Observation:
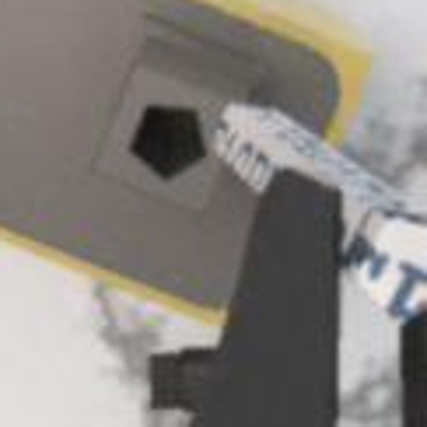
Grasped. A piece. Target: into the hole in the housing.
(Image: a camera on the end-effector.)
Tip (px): [247, 136]
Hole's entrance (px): [168, 140]
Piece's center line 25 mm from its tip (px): [291, 172]
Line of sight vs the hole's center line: 11 degrees
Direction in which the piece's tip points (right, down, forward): [-0.28, -0.21, 0.94]

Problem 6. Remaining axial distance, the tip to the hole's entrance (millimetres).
Unclear from nearly end-on: about 1 to 24 mm. A side view would settle it.
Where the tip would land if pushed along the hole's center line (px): [246, 123]

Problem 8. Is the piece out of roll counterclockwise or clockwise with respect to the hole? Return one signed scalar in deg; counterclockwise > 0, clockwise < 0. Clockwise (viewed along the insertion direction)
-7

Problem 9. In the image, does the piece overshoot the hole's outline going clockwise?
Yes.

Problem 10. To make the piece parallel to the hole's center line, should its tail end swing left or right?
Left

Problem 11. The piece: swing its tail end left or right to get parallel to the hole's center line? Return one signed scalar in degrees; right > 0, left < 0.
-12

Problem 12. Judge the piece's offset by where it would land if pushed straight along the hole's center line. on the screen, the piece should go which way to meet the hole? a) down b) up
a

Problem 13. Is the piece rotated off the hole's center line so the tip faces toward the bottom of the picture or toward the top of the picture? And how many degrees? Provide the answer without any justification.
0 degrees

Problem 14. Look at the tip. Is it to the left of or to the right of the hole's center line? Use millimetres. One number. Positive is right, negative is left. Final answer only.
10.9

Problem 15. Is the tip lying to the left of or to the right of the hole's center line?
Right
